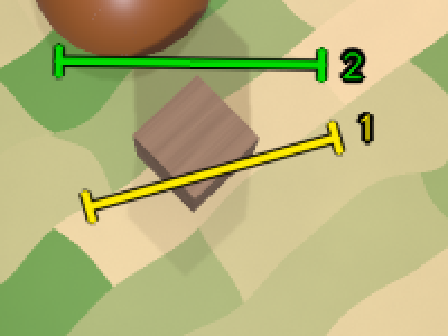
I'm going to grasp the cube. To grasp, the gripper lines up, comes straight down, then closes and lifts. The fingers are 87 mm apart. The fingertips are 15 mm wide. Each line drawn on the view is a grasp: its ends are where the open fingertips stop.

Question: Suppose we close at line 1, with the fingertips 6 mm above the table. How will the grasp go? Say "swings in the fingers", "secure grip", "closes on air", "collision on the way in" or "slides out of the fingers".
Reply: secure grip
